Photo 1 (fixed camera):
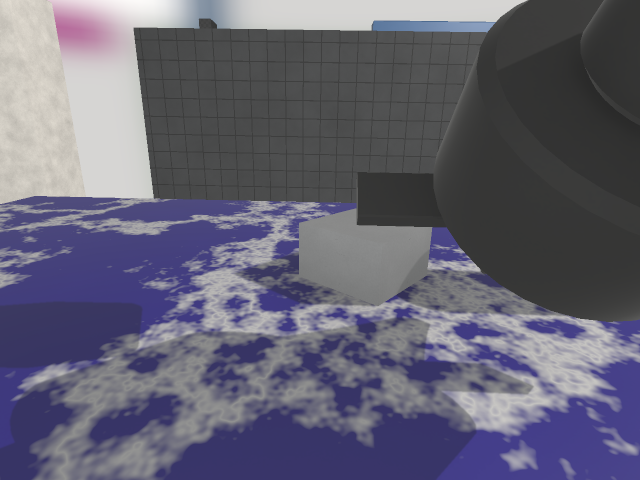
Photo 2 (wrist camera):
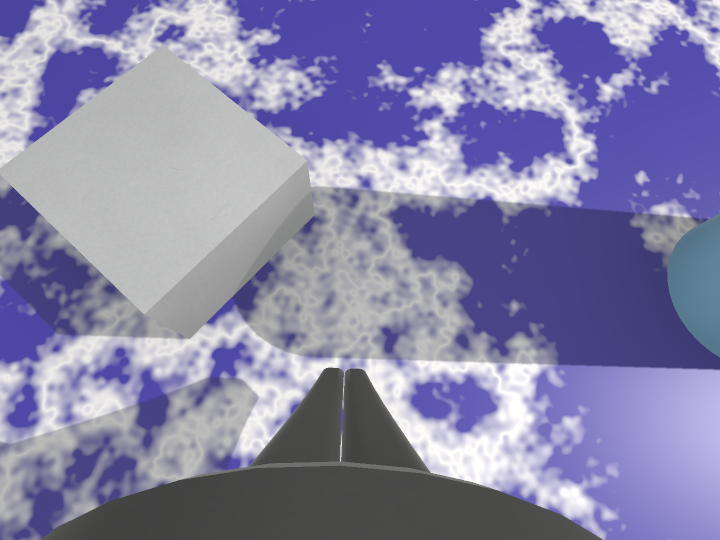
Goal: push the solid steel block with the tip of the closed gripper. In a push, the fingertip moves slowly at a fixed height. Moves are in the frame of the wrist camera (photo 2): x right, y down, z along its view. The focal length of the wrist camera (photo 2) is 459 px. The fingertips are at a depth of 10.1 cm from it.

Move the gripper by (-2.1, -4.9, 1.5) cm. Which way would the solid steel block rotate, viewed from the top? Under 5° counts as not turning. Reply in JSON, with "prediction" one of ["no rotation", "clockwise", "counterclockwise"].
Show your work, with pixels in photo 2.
The push goes from (344, 379) to (261, 173).
In photo 2, it goes mostly up.
The center of mass is at (176, 195). Projected to the push's height, it's at (161, 175).
The push's line passes right of the center of mass.
Pushing up, right of the center of mass, turns it counterclockwise.
Answer: {"prediction": "counterclockwise"}

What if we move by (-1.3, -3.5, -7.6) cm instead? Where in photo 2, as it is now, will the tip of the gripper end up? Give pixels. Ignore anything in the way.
(57, 69)

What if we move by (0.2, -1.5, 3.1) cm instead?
(353, 303)

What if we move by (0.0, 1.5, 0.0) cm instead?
(344, 446)

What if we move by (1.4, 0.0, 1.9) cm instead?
(399, 362)
